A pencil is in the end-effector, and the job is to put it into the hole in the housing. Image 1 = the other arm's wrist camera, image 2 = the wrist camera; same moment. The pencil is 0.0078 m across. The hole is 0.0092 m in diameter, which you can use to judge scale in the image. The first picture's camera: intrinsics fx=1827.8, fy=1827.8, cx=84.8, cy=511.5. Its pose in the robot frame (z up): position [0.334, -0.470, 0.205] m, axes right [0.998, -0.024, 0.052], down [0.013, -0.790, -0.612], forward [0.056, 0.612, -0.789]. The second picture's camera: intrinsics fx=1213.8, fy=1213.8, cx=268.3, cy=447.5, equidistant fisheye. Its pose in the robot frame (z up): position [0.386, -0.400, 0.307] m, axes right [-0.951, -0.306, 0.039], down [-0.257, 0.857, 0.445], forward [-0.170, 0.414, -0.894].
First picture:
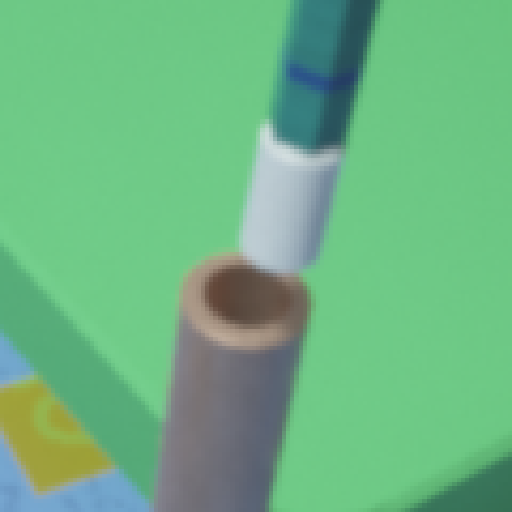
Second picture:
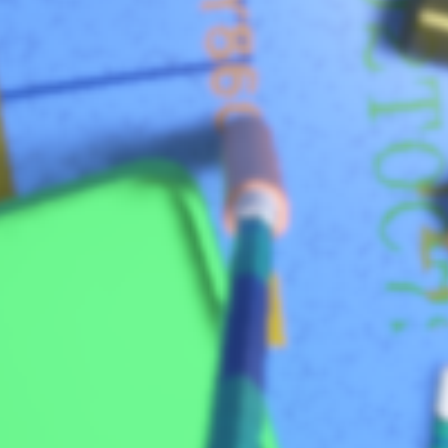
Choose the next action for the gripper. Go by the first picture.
Tilt the pencil's back end 4 deg toward the camera, pivoting on its leading end. Shift the pencil 2.3 mm left and 3.8 mm away from the camera. Then guide it straight in.
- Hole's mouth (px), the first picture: (247, 295)
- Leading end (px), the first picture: (278, 253)
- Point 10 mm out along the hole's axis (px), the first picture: (259, 222)
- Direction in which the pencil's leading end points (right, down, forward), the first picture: [-0.09, 0.67, 0.74]
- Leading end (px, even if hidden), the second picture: (256, 206)
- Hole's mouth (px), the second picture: (255, 214)
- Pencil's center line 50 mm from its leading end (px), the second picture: (245, 308)
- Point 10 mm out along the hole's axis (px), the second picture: (257, 228)
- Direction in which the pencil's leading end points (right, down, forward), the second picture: [0.02, -0.49, 0.87]
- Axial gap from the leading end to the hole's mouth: 9.9 mm
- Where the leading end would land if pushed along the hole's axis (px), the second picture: (255, 193)
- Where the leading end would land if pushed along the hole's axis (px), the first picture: (265, 326)
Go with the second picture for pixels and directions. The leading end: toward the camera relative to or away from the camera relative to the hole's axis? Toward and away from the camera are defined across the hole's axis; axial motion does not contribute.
Toward
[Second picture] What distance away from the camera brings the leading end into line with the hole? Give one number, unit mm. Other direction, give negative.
4.4
